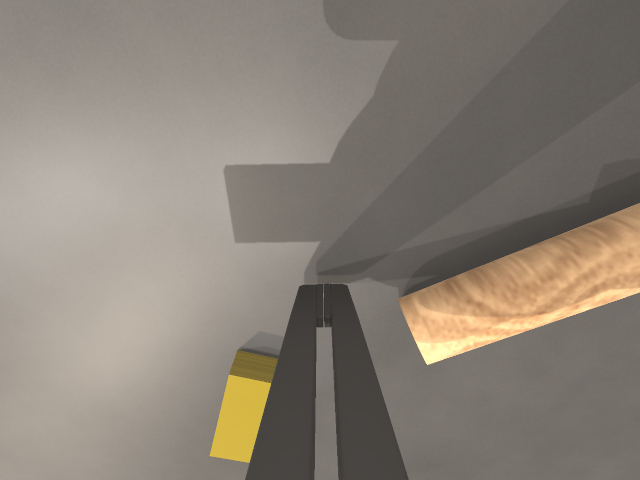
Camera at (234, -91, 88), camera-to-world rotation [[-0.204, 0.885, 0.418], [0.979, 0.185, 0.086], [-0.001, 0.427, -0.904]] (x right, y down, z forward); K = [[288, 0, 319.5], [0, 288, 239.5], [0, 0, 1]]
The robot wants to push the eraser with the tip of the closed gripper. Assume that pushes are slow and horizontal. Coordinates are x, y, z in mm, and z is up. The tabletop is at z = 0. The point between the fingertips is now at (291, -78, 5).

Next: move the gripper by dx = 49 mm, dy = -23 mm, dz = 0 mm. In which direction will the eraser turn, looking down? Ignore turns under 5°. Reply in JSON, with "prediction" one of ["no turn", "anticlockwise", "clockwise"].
{"prediction": "anticlockwise"}
